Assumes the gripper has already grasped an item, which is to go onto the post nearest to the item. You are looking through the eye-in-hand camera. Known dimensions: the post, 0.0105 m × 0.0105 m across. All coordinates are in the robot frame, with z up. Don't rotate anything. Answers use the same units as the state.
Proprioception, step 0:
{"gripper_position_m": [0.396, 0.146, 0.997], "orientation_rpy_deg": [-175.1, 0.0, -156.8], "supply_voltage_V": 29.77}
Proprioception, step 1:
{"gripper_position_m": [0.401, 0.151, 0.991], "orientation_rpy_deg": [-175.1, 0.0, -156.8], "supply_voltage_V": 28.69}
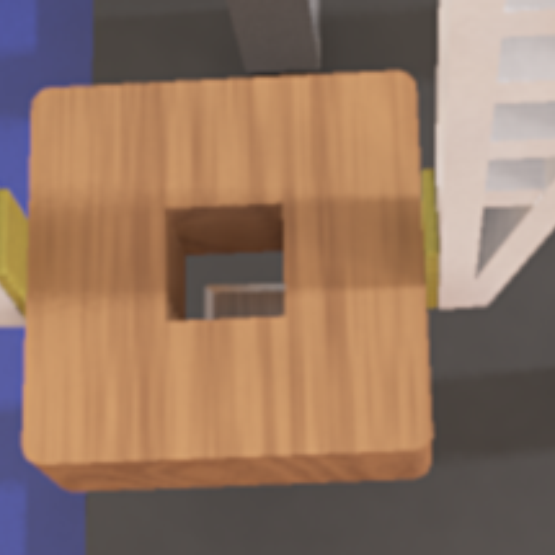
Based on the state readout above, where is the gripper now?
[0.401, 0.151, 0.991]
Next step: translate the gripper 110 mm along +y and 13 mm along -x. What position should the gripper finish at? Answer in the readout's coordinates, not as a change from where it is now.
[0.388, 0.261, 0.991]
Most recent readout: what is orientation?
[-175.1, 0.0, -156.8]
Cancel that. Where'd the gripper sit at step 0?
[0.396, 0.146, 0.997]
